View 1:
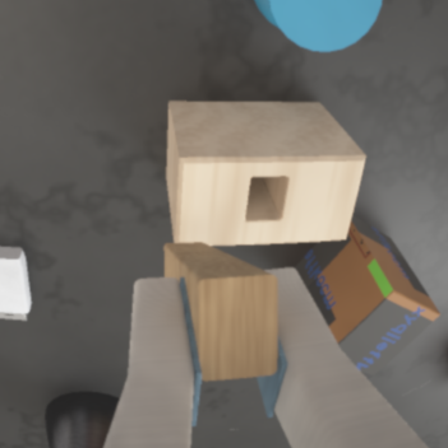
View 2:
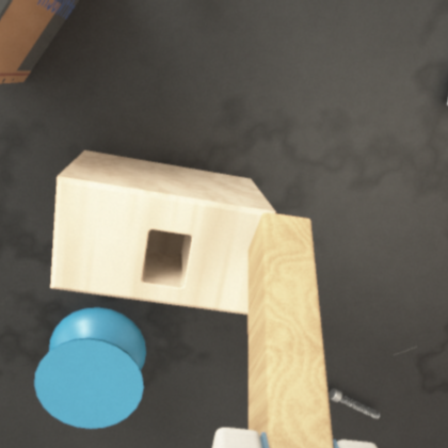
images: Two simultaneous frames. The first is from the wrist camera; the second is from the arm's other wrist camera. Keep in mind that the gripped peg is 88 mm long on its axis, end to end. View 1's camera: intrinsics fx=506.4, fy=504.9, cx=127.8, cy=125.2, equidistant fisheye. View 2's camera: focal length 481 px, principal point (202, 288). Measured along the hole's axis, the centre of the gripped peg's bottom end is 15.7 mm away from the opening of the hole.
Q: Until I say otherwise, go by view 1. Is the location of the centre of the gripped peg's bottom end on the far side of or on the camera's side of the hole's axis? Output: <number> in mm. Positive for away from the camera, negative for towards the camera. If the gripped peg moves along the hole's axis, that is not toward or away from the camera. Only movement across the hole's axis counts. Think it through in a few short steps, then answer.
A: View 1: tip at (184, 269), hole at (266, 199)
View 2: tip at (277, 236), hole at (166, 259)
Let g be the gap along the axis, d the offset away from view 1's camera, and s the offset to the right in view 1
s ≈ -33.9 mm
In view 1 it looks 11.3 mm out along the axis: 0.58 g + 0.8 d + 0.13 s = 11.3
In view 2 it looks -7.2 mm out along the axis: 0.36 g - 0.92 d + 0.16 s = -7.2
Solving: g = 15.9 mm, d = 8.1 mm
Final answer: 8.1

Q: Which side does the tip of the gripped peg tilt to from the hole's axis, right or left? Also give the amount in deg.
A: left, 10°

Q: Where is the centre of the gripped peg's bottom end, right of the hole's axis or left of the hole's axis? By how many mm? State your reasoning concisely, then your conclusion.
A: Tip at (184, 269), hole at (266, 199)
Gap along the axis ≈ 15.7 mm
Pushed straight in, it lands at (181, 241)
Its miss has a component of 93.6 px left
Scale that way ≈ 2.76 px/mm
Offset = 93.6 / 2.76 = 33.9 mm
Final answer: left, 33.9 mm

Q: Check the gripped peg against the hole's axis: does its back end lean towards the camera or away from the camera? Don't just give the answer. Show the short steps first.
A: If it were straight, the gripped peg would be seen about 41° from end-on
It's seen about 9° from end-on
Its back end leans 41 - 9 = 32° towards the camera, so its tip points away from the camera
Final answer: towards
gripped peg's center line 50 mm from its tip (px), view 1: (206, 293)
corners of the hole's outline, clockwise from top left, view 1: (250, 177), (289, 176), (281, 220), (244, 221)
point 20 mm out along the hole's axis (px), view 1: (280, 232)
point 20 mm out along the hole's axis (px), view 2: (166, 284)
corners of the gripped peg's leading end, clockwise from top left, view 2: (263, 212), (311, 219), (291, 258), (247, 252)
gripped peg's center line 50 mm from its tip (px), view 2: (286, 403)
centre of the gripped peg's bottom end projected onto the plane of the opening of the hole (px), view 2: (267, 221)
